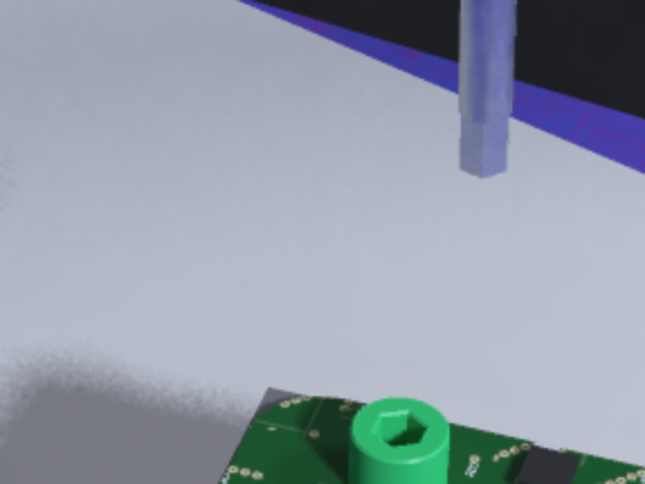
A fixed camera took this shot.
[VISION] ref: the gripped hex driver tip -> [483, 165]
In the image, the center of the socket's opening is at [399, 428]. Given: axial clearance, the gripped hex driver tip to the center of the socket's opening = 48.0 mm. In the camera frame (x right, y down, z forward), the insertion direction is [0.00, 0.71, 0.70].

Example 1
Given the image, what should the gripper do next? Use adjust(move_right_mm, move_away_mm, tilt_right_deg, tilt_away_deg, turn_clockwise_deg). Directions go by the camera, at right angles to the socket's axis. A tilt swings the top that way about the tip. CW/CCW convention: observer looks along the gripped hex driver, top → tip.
adjust(-10.4, -5.2, 2, -2, 12)
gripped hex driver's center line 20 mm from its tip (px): [486, 49]
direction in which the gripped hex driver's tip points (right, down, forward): [0.03, 0.74, 0.67]
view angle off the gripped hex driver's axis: 56°
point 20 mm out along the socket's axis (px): [404, 330]
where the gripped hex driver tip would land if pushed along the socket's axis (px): [467, 410]
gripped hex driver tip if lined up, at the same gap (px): [411, 183]
